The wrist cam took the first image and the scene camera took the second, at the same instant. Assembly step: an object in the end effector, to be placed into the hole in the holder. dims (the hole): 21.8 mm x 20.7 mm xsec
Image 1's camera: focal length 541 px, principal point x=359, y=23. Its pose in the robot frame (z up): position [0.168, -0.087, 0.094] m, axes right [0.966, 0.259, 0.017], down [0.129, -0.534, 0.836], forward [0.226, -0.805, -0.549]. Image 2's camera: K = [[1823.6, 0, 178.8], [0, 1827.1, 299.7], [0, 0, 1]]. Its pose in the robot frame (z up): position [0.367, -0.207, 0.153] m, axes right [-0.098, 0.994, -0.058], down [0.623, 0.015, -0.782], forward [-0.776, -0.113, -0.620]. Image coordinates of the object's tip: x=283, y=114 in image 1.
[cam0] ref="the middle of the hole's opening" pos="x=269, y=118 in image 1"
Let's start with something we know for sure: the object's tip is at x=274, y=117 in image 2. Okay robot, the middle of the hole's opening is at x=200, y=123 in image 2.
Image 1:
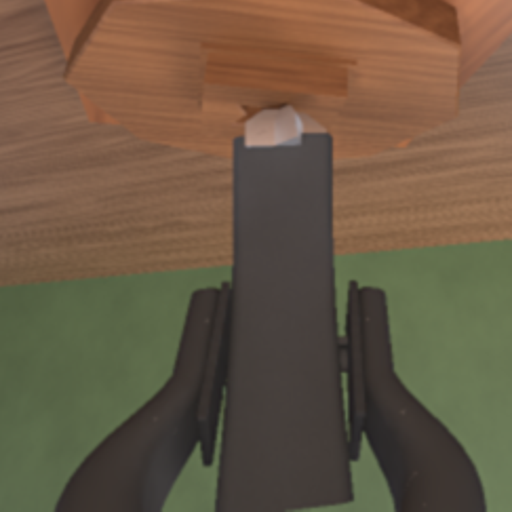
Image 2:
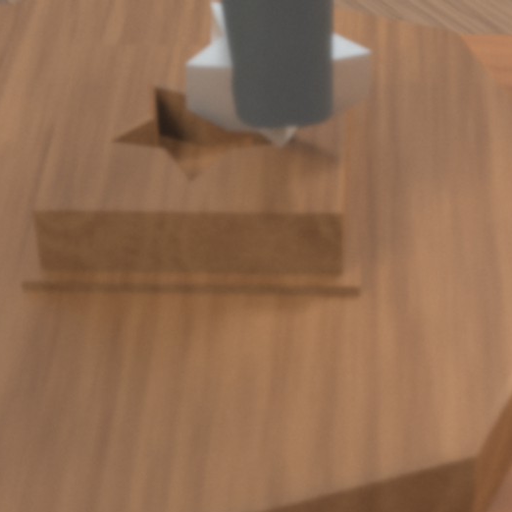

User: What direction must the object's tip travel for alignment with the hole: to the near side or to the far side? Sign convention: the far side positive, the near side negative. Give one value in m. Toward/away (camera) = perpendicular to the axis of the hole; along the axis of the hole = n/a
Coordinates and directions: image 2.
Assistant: 0.0036
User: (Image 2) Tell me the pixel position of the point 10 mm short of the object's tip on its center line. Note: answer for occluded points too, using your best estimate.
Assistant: x=274, y=47
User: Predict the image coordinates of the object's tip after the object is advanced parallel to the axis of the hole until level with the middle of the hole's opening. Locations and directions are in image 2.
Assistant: x=274, y=136
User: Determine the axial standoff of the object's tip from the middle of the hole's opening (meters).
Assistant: 0.0026
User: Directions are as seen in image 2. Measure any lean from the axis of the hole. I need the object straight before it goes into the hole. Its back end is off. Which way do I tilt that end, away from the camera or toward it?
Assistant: Away from the camera.
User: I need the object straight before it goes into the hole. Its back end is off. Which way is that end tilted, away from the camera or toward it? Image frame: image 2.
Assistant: Toward the camera.
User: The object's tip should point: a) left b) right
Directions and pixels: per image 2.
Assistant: b
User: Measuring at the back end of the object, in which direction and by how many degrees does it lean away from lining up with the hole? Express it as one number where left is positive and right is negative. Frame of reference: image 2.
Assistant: -1.8°
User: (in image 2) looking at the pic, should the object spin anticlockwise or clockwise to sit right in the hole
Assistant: clockwise
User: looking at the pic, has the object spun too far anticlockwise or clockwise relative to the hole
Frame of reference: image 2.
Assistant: anticlockwise
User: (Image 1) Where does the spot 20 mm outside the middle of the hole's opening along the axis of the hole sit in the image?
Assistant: x=263, y=189
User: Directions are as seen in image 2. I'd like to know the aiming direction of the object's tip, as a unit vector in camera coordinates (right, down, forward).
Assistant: [0.03, 0.74, 0.67]
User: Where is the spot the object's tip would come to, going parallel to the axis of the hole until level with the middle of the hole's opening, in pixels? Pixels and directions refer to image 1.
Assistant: x=283, y=105
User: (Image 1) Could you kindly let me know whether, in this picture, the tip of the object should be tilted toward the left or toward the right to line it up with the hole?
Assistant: The tip should be tilted toward the right.
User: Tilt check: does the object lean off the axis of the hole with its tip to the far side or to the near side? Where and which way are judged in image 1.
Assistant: Far side
